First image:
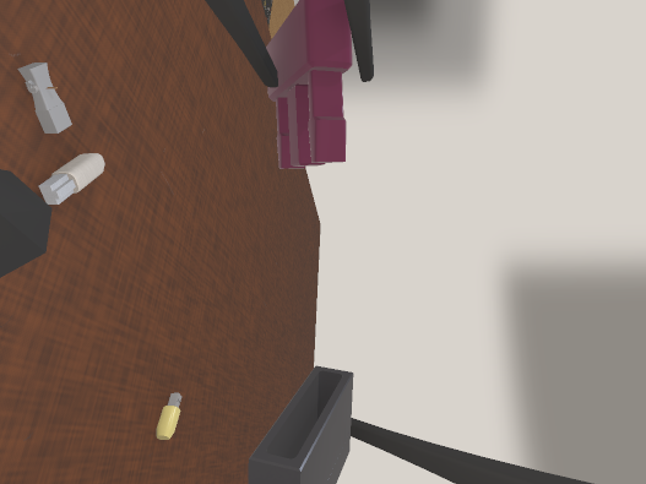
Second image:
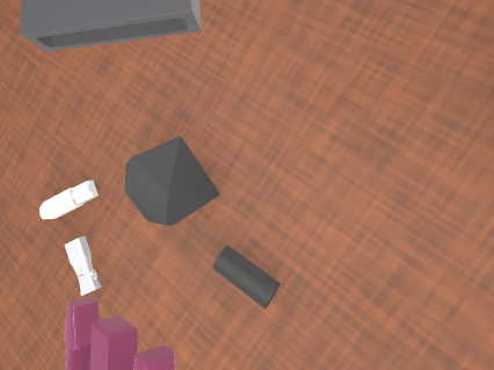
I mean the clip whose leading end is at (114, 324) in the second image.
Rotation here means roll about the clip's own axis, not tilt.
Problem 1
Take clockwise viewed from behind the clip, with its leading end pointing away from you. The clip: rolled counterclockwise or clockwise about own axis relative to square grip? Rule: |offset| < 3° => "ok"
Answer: Counterclockwise
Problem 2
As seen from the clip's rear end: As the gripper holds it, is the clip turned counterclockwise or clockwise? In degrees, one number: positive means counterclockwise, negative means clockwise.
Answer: 30.5
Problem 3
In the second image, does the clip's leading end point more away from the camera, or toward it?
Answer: Toward
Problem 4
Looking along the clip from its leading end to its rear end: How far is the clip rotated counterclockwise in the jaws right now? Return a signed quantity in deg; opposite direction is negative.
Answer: -30.5
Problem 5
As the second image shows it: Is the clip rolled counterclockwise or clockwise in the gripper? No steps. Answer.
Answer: Clockwise
